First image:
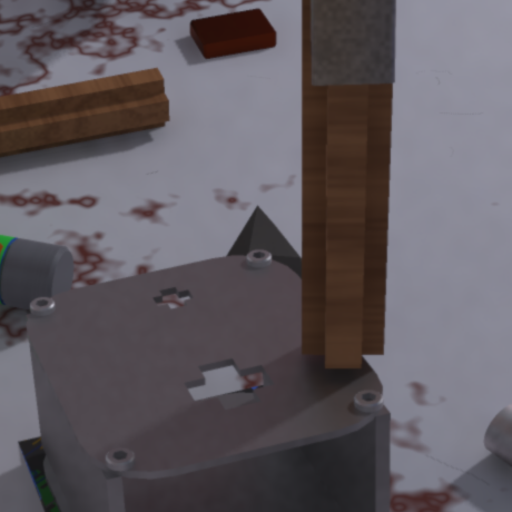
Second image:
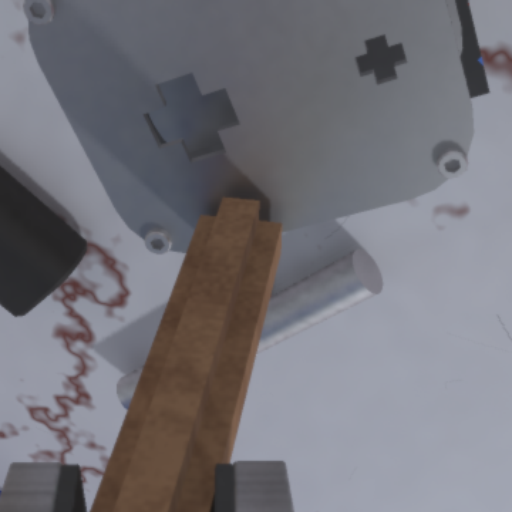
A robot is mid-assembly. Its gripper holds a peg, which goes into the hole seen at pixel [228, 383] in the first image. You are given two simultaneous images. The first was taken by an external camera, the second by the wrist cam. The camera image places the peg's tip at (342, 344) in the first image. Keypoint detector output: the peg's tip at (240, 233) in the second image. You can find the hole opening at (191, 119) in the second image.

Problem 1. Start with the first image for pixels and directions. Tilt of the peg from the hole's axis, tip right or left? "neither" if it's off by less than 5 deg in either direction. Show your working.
Tip at (342, 344)
50 mm back along its center line: (346, 122)
If it were straight, that would be at (339, 116)
The difference has a component of 5.7 px right
At about 5.61 px/mm, that's 5.7 / 5.61 = 1.0 mm
Its rear end leans asin(1.0 / 50) = 1° that way, so its tip points left
Answer: neither
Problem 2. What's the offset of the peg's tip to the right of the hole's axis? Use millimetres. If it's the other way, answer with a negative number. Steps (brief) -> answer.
Tip at (342, 344), hole at (228, 383)
Gap along the axis ≈ 2.6 mm
Pushed straight in, it lands at (342, 355)
Its miss has a component of 114.3 px right
Scale that way ≈ 5.14 px/mm
Offset = 114.3 / 5.14 = 22.2 mm
Answer: +22.2
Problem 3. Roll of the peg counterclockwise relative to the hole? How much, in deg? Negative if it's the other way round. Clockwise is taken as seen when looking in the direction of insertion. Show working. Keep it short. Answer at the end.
Across its tip, its midline runs from (301, 344) to (383, 344)
Matched to the hole, that would run from (304, 353) to (379, 336)
So it's rolled about 22° clockwise
Answer: -22
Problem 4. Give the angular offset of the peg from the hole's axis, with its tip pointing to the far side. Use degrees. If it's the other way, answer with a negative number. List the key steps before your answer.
Tip at (342, 344)
50 mm back along its center line: (346, 122)
If it were straight, that would be at (339, 116)
The difference has a component of 5.8 px to the near side
At about 2.42 px/mm, that's 5.8 / 2.42 = 2.4 mm
Its rear end leans asin(2.4 / 50) = 3° that way, so its tip points to the far side
Answer: +3
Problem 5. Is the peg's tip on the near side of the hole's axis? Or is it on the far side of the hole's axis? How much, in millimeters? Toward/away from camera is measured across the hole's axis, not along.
9.0 mm to the far side
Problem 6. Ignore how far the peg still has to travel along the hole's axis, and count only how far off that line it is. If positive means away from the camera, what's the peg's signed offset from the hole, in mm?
+9.0 mm
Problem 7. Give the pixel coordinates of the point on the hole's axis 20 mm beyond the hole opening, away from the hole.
(224, 297)
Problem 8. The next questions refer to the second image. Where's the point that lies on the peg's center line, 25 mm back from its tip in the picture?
(215, 315)
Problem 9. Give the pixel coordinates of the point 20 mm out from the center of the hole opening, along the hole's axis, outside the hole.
(171, 175)
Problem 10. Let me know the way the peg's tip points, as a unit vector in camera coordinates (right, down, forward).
[0.19, -0.65, 0.74]
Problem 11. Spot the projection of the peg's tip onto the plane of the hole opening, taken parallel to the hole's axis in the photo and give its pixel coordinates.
(242, 226)
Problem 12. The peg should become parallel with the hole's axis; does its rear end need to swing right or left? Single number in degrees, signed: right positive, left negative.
+2
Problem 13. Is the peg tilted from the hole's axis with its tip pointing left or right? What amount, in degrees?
2 deg right
